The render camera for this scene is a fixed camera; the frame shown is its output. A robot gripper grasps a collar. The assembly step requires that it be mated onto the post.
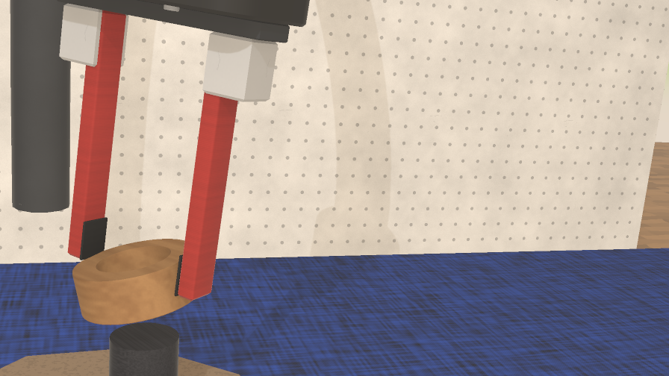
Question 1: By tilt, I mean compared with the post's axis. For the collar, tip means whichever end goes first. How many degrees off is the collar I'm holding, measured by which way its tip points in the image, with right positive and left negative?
12.2°
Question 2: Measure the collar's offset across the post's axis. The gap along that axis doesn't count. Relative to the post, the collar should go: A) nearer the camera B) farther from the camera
A
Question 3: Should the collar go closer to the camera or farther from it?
Closer
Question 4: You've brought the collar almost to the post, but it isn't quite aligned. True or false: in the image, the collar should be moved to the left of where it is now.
False
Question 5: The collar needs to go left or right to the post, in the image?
Right
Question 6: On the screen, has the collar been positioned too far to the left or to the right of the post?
It has been positioned too far to the left.
